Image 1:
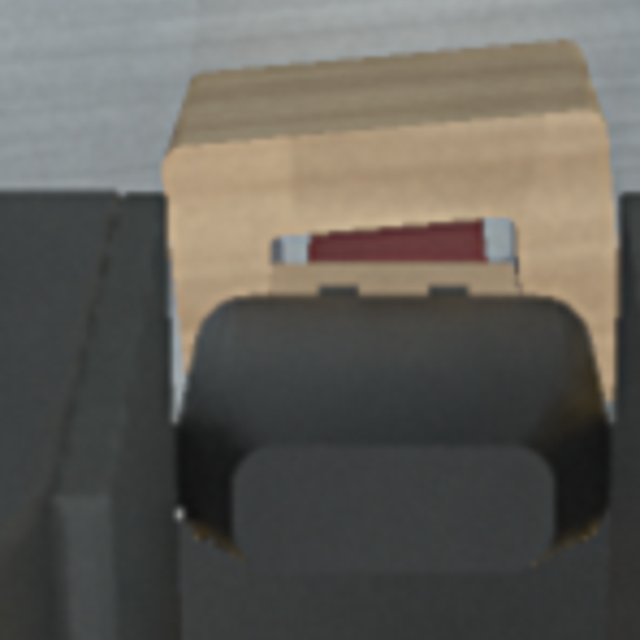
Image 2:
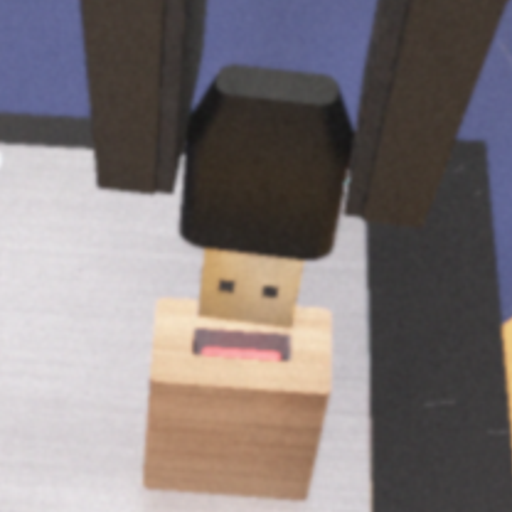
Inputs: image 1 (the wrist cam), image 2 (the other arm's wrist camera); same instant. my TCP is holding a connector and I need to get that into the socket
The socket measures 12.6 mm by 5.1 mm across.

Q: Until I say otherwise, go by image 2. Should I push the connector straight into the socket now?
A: Not yet. Roll the connector 5.1 degrees anticlockwise, as seen from its rear end. Then guide it straight in.

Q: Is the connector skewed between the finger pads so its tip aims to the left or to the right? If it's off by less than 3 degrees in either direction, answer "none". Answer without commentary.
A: none

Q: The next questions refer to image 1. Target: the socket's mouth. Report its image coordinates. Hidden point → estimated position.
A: [395, 275]

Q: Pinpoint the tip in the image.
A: [393, 306]

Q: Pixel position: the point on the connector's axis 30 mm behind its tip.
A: [393, 493]

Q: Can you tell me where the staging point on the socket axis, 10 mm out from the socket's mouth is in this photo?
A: [395, 325]

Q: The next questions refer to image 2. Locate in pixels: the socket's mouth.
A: [242, 344]

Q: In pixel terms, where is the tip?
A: [245, 311]

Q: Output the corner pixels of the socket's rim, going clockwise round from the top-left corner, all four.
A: [193, 327], [292, 333], [291, 362], [191, 355]

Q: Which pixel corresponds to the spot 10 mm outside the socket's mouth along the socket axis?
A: [250, 284]

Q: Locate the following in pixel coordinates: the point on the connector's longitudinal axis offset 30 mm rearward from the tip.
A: [274, 101]

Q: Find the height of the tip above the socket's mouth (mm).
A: 5.7 mm

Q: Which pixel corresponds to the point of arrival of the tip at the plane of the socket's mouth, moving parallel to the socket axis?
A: [241, 345]

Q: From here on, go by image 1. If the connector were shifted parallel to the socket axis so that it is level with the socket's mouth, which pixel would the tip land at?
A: [393, 278]
